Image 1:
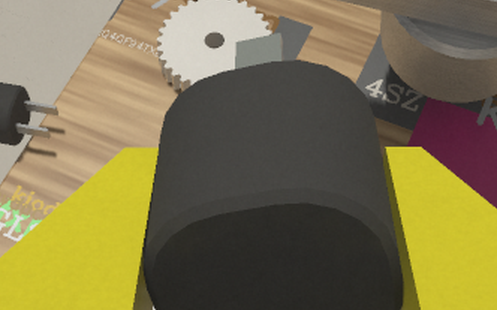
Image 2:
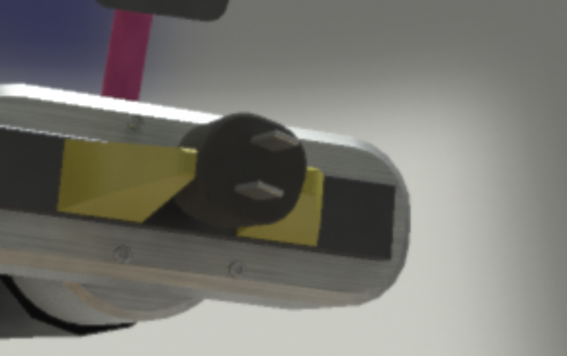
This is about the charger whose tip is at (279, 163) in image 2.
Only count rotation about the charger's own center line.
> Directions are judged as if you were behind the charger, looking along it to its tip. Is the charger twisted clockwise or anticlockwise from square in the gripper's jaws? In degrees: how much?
anticlockwise, 13°
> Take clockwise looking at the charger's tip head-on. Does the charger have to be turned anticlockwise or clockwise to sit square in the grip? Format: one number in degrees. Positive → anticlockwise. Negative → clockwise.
13
